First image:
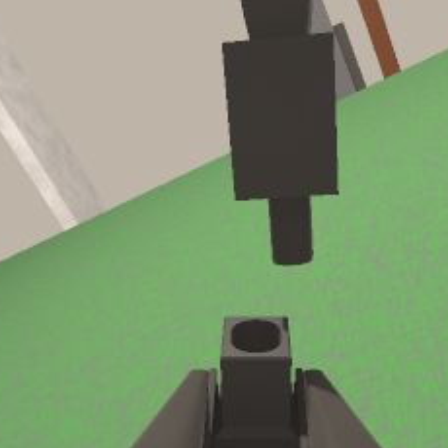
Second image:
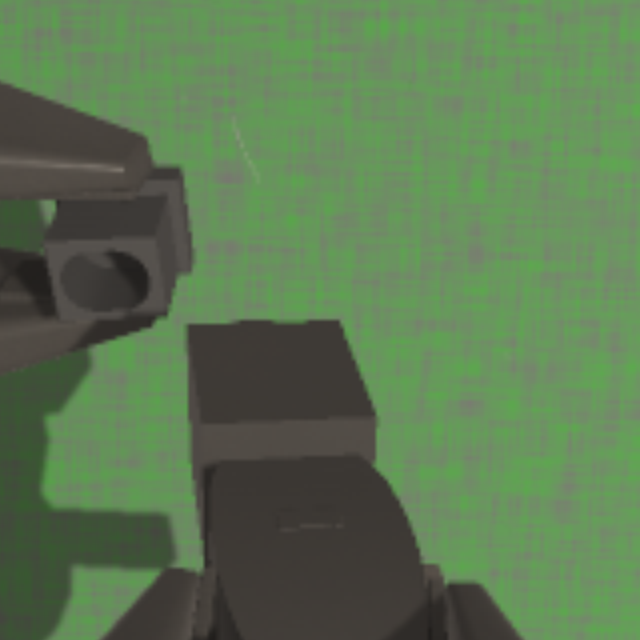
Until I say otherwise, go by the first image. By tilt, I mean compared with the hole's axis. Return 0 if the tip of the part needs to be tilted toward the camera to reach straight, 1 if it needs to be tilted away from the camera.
1
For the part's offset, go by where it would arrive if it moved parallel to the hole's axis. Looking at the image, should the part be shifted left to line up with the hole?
Yes
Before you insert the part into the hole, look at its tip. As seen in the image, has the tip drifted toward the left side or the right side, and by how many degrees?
The right side, 5 degrees
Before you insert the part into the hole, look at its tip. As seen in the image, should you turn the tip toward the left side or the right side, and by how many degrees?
The left side, 5 degrees
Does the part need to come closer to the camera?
Yes.
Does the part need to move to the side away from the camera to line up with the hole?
No
